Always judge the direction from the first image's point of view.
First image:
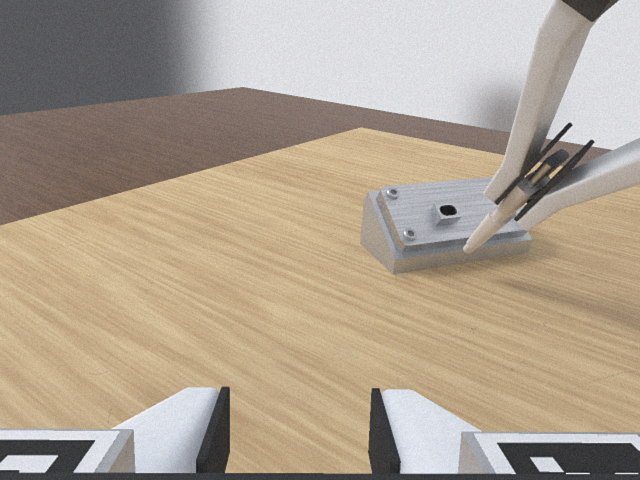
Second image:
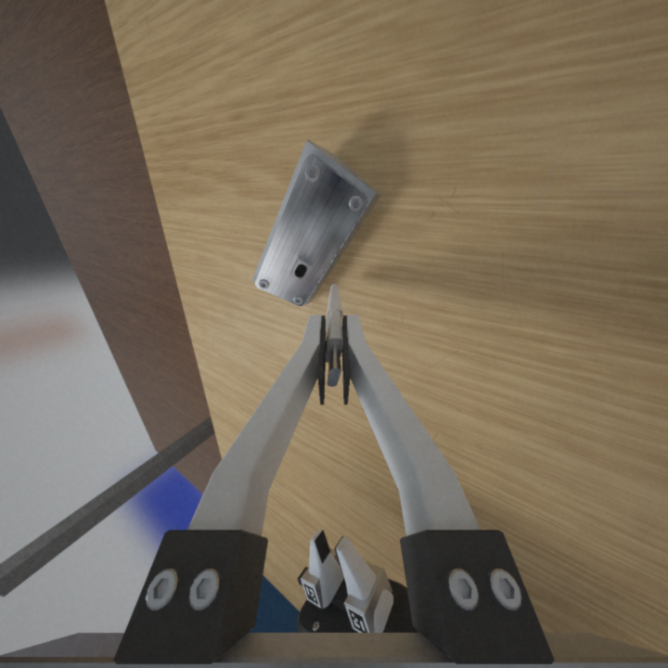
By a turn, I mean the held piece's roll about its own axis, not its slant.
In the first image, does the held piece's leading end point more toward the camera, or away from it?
away
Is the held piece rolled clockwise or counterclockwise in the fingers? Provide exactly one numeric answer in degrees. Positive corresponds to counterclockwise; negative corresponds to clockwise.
-9
